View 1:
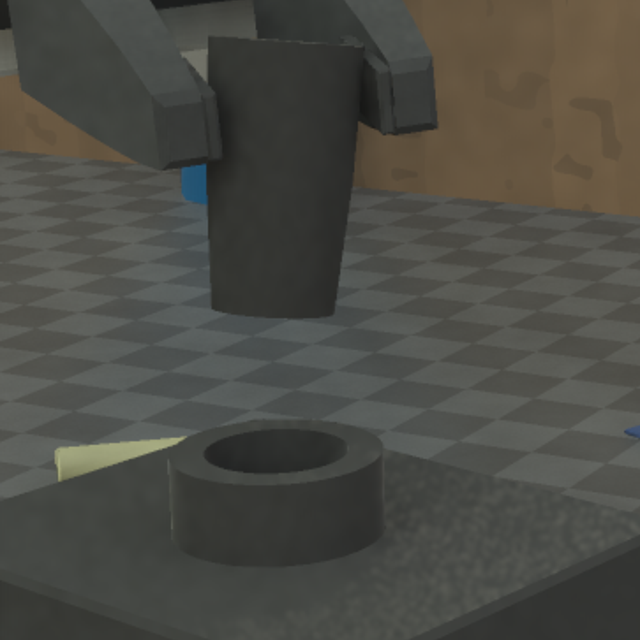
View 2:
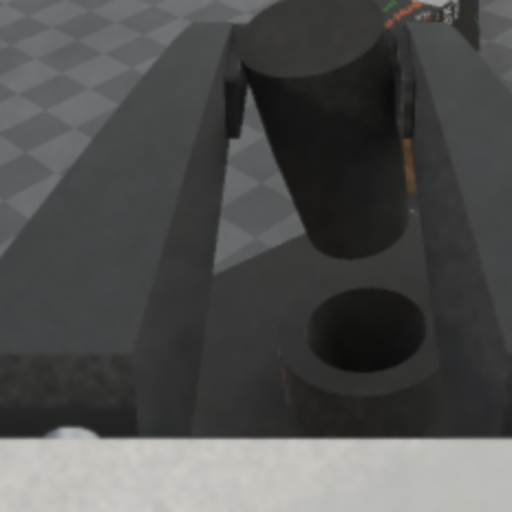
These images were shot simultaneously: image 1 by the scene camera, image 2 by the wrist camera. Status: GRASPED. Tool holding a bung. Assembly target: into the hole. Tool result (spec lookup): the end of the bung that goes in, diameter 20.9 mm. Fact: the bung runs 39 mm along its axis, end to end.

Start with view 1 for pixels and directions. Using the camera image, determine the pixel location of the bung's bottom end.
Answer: (273, 310)

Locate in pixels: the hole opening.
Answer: (276, 450)

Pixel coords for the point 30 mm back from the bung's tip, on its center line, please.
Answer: (283, 103)

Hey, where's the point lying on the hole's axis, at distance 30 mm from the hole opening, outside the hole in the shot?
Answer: (269, 253)

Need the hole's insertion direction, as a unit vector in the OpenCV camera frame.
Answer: [-0.01, 0.97, 0.25]

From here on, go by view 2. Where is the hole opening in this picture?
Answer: (366, 328)

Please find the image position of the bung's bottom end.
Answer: (357, 220)

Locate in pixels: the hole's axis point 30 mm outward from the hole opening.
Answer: (353, 188)

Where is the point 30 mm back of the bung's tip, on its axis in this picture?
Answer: (322, 79)

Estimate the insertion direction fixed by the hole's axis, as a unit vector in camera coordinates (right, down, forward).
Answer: [0.09, 0.88, 0.46]

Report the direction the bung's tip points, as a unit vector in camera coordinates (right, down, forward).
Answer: [0.20, 0.81, 0.55]

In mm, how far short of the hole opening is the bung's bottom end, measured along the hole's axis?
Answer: 21.9 mm

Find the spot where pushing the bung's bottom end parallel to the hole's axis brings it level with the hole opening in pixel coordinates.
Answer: (366, 320)

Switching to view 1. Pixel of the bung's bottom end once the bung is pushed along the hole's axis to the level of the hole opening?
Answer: (278, 454)

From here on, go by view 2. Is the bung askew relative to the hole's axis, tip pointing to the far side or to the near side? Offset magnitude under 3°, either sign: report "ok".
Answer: far side

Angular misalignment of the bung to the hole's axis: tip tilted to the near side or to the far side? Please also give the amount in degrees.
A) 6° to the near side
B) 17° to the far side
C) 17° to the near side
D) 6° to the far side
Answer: D

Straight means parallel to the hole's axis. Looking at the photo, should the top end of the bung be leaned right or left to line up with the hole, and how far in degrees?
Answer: Right, 6°

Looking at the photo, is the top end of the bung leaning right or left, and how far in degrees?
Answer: Left, 6°
